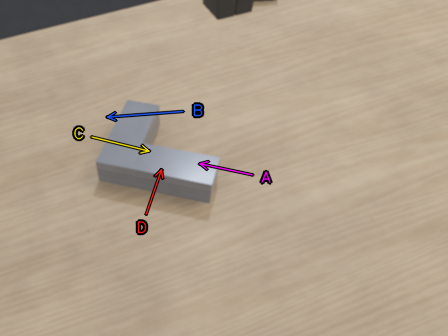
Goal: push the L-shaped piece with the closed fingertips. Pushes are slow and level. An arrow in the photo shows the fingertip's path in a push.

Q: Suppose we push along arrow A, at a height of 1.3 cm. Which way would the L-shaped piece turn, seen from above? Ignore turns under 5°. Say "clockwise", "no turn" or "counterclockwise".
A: no turn
